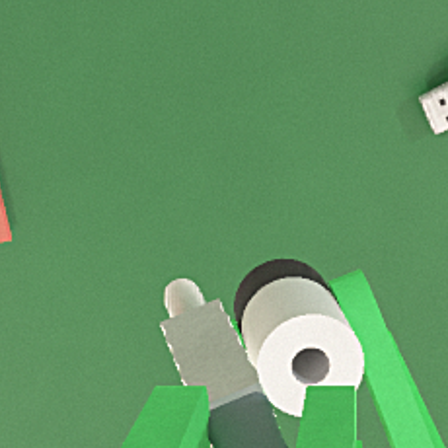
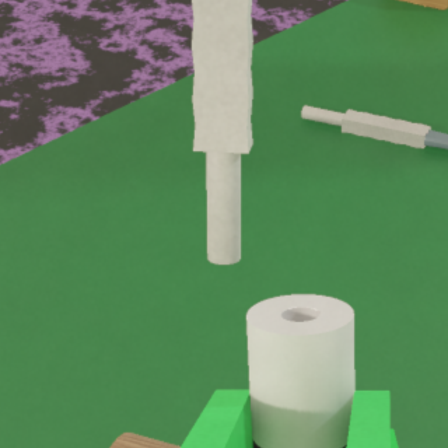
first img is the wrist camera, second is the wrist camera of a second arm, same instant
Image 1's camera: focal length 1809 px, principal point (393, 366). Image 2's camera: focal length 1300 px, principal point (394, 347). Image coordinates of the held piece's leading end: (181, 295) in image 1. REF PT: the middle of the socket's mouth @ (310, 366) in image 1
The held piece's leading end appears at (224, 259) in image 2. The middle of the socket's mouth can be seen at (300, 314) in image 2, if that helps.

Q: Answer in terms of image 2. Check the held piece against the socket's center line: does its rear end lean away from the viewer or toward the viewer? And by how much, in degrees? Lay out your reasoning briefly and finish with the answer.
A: If it were straight, the held piece would be seen about 70° from end-on
It's seen about 71° from end-on
Its rear end leans 71 - 70 = 1° away from the viewer, so its tip points toward the viewer
So: away, 1 degree
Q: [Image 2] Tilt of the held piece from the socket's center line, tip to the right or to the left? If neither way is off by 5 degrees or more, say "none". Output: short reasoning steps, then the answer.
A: Tip at (224, 259)
20 mm back along its center line: (223, 94)
If it were straight, that would be at (215, 94)
The difference has a component of 7.7 px to the right
At about 8.82 px/mm, that's 7.7 / 8.82 = 0.9 mm
Its rear end leans asin(0.9 / 20) = 3° that way, so its tip points to the left
So: none
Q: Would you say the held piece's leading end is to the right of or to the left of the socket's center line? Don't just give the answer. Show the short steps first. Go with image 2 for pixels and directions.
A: Tip at (224, 259), socket at (300, 314)
Gap along the axis ≈ 1.5 mm
Pushed straight in, it lands at (224, 271)
Its miss has a component of 73.7 px to the left
Scale that way ≈ 8.65 px/mm
Offset = 73.7 / 8.65 = 8.5 mm
So: left
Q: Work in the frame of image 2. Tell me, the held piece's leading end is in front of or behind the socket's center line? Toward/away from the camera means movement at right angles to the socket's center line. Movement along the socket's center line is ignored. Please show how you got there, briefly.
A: Image 2: tip at (224, 259), socket at (300, 314)
Image 1: tip at (181, 295), socket at (310, 366)
Let g be the gap along the axis, d the offset away from image 2's camera, and s the offset to the right in image 2
s ≈ -8.5 mm
In image 2 it looks 6.8 mm out along the axis: 0.92 g + 0.38 d + 0.01 s = 6.8
In image 1 it looks -12.5 mm out along the axis: 0.35 g - 0.93 d - 0.05 s = -12.5
Solving: g = 1.5 mm, d = 14.5 mm
So: behind
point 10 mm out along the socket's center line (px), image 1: (324, 396)
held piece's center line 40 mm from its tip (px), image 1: (236, 414)
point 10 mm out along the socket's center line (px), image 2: (298, 228)
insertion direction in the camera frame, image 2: [0.00, 0.91, 0.40]
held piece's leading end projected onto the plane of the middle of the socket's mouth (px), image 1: (180, 291)
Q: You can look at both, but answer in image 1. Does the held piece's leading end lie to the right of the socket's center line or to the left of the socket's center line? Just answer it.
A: left
